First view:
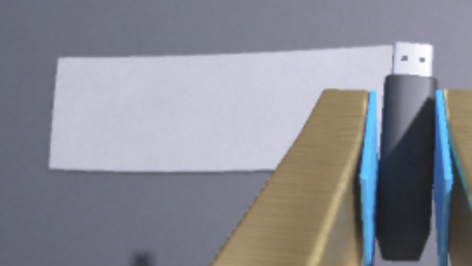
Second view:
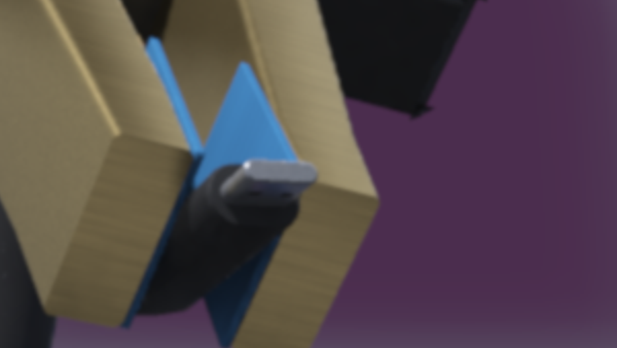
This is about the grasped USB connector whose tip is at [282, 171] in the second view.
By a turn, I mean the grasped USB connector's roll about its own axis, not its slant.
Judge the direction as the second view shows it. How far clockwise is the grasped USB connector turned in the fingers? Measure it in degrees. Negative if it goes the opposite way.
-9

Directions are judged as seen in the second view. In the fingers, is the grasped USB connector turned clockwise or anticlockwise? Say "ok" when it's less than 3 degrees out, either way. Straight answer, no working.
anticlockwise

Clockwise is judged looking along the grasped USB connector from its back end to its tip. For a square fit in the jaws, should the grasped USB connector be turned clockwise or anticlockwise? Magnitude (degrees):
anticlockwise, 9 degrees
